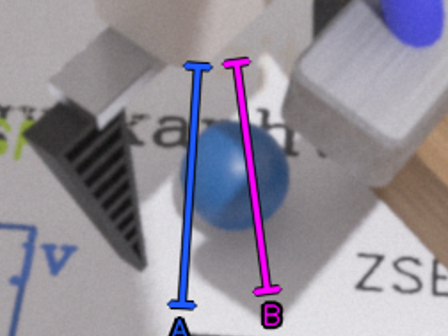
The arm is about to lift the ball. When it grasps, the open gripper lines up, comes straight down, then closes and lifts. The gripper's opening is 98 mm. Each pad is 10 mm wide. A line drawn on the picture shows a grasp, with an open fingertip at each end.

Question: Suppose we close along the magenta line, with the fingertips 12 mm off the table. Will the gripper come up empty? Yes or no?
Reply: No
